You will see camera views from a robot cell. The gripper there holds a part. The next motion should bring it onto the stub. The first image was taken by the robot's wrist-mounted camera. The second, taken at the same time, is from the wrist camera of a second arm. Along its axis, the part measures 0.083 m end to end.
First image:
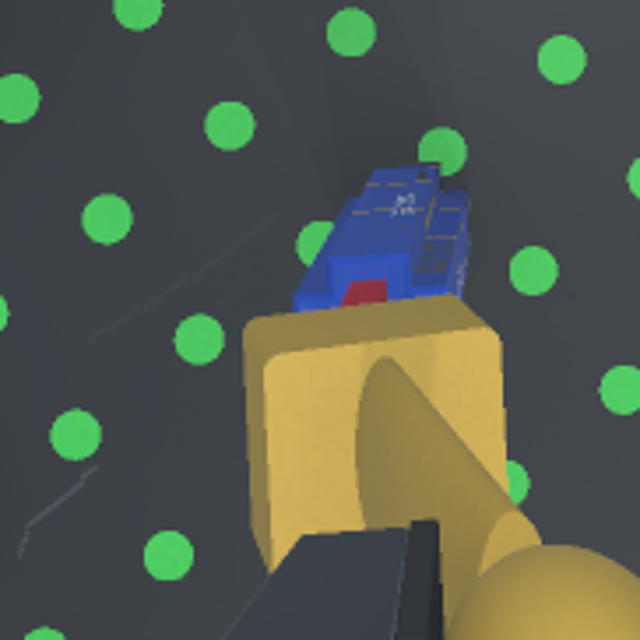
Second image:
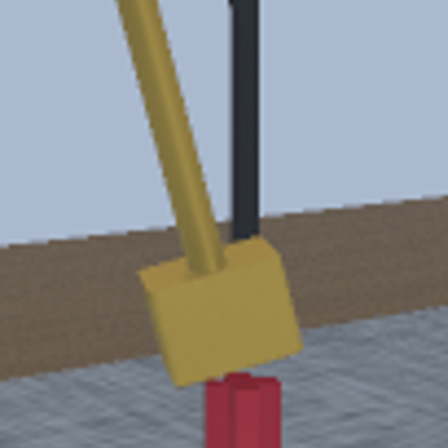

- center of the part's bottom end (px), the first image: (358, 415)
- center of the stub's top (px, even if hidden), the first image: (344, 408)
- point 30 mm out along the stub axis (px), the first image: (309, 509)
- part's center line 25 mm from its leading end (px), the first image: (415, 498)
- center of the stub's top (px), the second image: (242, 380)
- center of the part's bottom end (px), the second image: (231, 356)
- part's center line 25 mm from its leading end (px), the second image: (188, 193)
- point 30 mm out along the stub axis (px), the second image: (242, 179)
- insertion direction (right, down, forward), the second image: [-0.01, 0.97, 0.26]
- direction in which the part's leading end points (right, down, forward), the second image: [0.24, 0.93, 0.28]
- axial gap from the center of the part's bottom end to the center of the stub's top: 3.8 mm
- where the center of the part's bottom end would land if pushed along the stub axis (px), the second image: (231, 381)
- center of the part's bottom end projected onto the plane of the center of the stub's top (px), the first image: (362, 404)
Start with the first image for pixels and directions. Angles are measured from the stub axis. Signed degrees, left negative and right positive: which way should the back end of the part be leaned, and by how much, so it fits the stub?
-14.6°
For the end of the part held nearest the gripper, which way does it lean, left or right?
right
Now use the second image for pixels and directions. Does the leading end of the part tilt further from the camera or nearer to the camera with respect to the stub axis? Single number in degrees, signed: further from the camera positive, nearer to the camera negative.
0.9
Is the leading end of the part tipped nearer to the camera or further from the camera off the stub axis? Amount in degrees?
0.9 degrees further
